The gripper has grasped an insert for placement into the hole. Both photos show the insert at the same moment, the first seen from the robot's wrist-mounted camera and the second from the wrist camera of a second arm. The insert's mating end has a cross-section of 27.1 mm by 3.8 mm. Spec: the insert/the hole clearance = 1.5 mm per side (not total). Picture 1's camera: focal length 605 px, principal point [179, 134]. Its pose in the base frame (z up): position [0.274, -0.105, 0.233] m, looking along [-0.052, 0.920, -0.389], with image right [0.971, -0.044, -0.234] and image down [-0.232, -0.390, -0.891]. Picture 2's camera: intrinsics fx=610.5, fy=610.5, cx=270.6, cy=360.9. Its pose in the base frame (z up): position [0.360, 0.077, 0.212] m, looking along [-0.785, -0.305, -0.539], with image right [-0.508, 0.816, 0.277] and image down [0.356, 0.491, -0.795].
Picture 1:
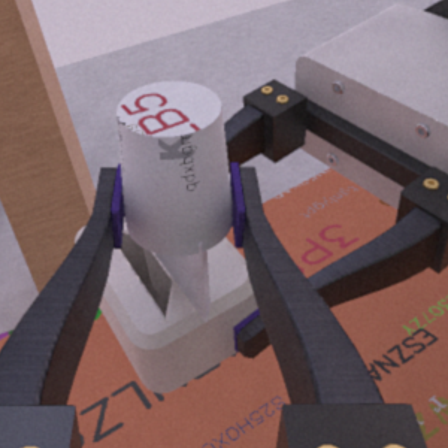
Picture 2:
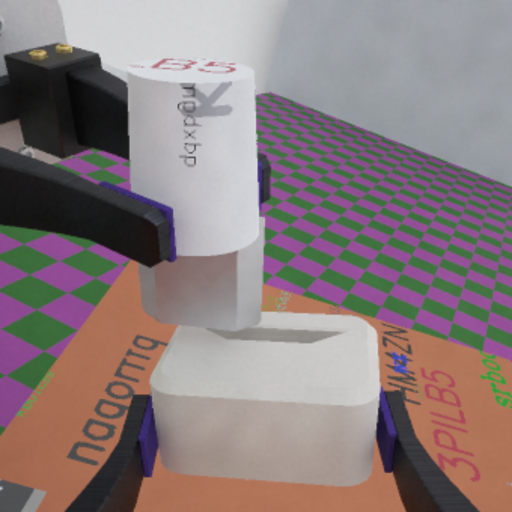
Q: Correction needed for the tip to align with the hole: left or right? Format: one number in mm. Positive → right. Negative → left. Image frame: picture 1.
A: -9.3

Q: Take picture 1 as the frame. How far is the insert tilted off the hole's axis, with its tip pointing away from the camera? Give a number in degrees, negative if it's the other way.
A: -5

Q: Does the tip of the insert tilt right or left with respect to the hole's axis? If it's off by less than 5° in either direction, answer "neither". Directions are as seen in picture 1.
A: neither

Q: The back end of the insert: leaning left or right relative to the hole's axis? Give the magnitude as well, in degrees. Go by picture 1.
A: Right, 3°

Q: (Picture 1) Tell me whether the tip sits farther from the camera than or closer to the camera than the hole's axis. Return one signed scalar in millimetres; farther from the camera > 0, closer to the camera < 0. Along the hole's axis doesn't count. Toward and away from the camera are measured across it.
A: -13.0
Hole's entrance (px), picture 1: [144, 262]
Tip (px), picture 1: [185, 284]
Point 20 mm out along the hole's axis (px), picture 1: [132, 211]
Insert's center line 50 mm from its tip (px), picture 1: [169, 113]
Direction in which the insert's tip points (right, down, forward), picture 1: [0.07, 0.83, 0.55]
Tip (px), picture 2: [199, 322]
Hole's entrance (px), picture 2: [270, 332]
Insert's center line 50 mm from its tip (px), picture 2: [191, 80]
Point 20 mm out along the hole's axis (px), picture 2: [269, 249]
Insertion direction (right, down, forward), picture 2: [0.01, 0.86, 0.51]
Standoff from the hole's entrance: 4.0 mm
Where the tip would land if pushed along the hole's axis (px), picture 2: [200, 338]
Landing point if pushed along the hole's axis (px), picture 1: [187, 293]
